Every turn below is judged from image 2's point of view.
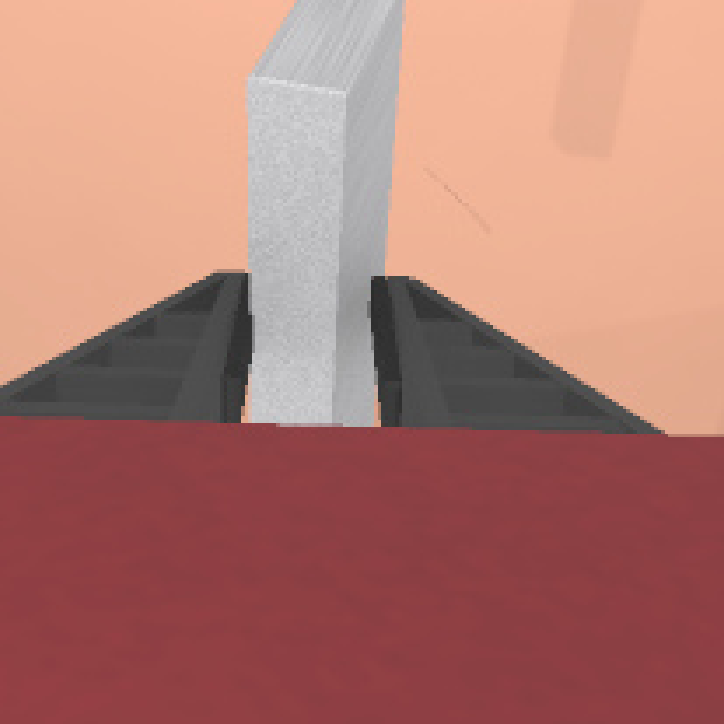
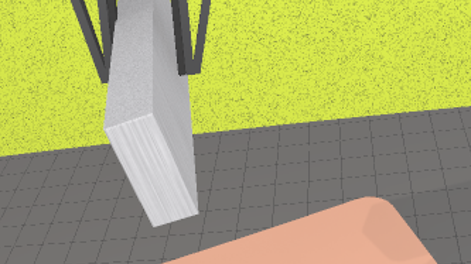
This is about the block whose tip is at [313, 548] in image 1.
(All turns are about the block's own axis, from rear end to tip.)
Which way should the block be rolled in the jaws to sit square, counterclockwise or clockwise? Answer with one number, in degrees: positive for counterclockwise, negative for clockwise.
-15
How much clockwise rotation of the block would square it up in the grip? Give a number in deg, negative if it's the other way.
+15
